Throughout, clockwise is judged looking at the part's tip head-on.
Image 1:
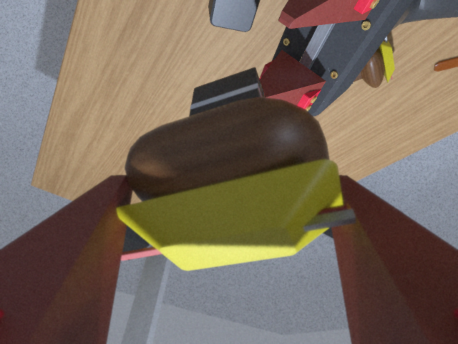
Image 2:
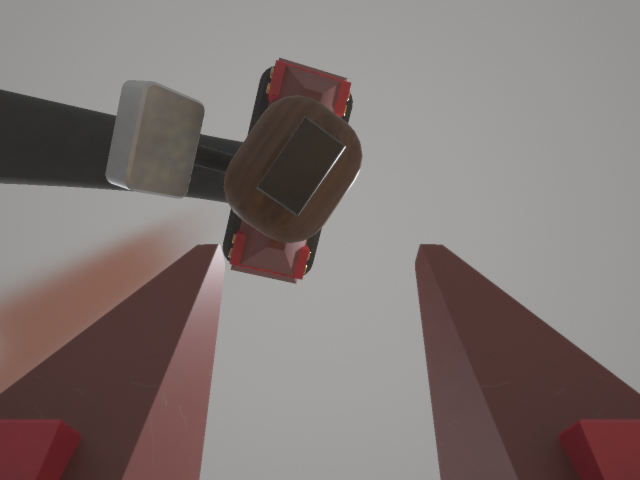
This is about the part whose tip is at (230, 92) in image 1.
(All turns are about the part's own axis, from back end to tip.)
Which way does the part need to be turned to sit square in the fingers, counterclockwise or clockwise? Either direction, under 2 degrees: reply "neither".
counterclockwise
